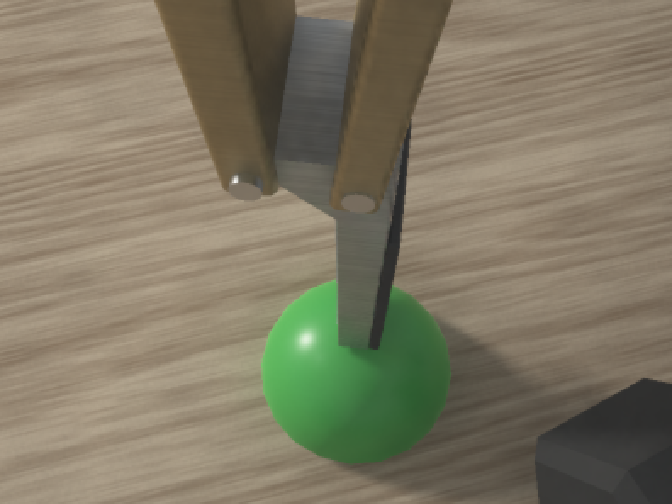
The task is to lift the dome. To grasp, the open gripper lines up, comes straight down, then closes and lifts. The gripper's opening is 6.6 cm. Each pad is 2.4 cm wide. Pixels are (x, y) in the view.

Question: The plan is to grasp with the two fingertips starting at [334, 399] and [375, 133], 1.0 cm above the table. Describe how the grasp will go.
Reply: A finger hits the dome on the way in.
